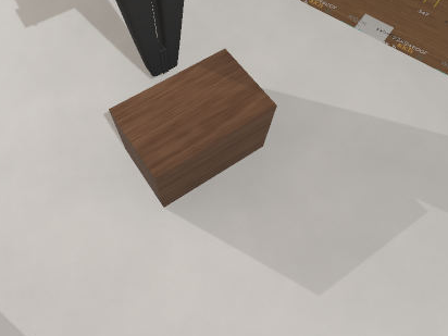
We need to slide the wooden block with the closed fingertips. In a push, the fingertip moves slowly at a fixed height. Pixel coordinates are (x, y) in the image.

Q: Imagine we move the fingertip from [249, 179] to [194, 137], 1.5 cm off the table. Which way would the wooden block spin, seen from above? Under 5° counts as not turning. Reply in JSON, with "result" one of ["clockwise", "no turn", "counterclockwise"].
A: {"result": "no turn"}

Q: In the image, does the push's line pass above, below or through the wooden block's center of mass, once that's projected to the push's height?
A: Through it

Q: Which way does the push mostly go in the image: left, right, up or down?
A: left
